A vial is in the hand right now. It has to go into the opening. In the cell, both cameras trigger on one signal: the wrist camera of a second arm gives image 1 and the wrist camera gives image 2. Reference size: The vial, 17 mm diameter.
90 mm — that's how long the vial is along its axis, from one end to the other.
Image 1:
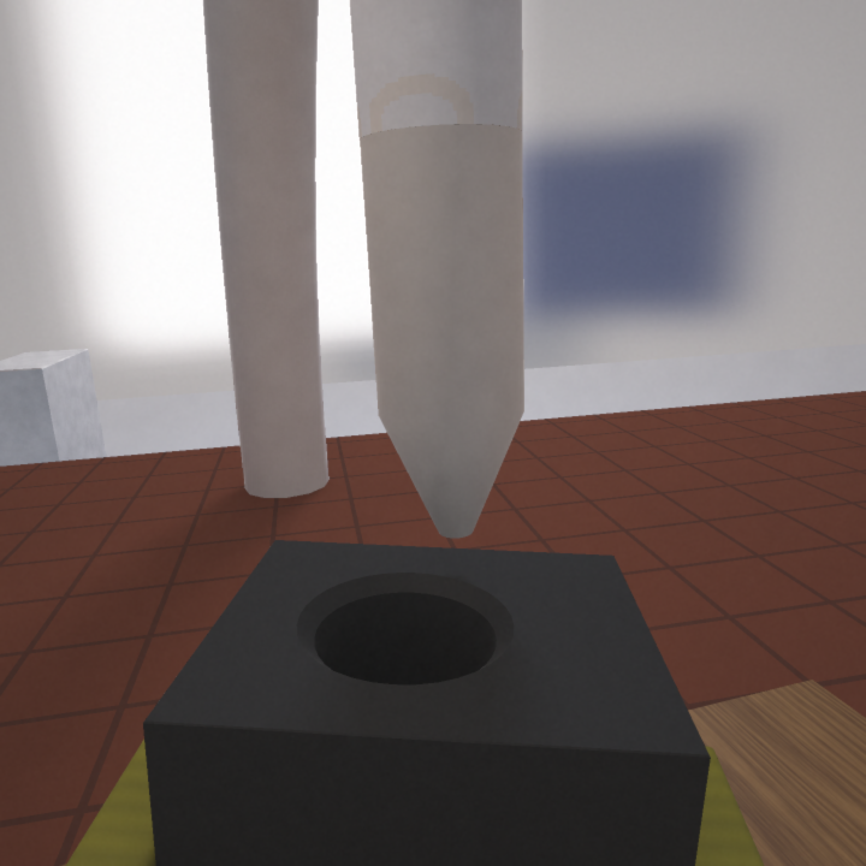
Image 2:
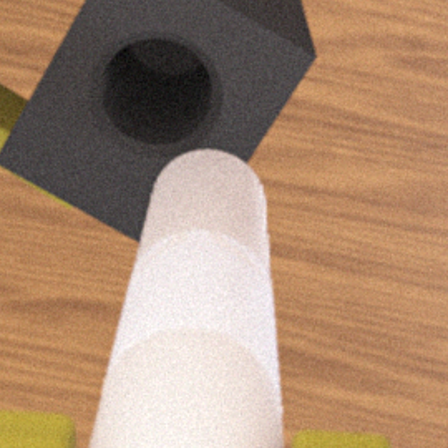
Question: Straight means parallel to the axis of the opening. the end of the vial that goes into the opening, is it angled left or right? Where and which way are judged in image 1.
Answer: right
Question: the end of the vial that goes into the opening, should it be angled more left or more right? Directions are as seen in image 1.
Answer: left
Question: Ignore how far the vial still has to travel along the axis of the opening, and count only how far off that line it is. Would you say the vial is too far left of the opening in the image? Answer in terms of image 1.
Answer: No
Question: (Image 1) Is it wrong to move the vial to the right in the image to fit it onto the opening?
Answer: Yes
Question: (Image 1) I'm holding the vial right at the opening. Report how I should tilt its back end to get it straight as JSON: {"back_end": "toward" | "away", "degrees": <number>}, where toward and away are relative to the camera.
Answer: {"back_end": "away", "degrees": 2}
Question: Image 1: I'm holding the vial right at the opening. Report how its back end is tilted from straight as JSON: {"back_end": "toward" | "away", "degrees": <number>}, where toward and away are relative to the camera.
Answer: {"back_end": "toward", "degrees": 2}
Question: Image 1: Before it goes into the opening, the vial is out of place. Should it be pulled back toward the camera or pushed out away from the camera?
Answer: Pulled back
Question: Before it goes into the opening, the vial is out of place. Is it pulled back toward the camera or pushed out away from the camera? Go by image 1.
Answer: Pushed out
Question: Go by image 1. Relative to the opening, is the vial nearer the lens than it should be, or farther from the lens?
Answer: Farther
